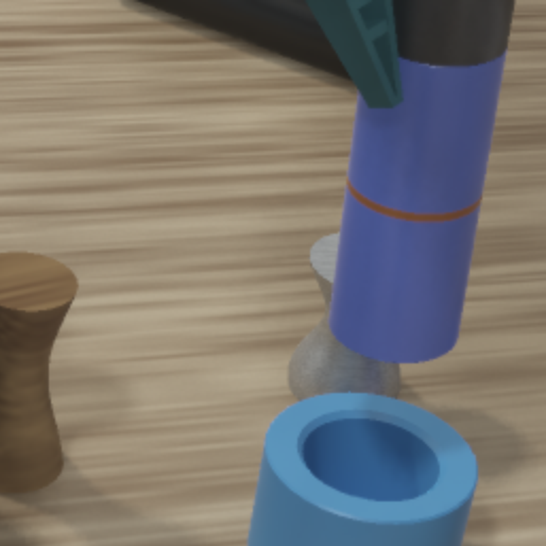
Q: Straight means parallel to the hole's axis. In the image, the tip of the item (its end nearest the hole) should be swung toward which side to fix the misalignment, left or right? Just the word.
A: left
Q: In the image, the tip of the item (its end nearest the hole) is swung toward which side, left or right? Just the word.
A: right
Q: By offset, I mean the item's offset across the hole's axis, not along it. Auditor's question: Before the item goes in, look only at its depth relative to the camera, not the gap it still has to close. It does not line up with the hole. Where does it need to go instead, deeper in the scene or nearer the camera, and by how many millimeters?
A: Deeper in the scene, 2.4 mm
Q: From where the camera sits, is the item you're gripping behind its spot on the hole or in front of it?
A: In front
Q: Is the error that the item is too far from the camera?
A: No
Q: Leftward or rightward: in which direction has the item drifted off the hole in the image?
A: Leftward
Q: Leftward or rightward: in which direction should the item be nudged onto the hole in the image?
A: Rightward
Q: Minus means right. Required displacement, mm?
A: -0.9 mm
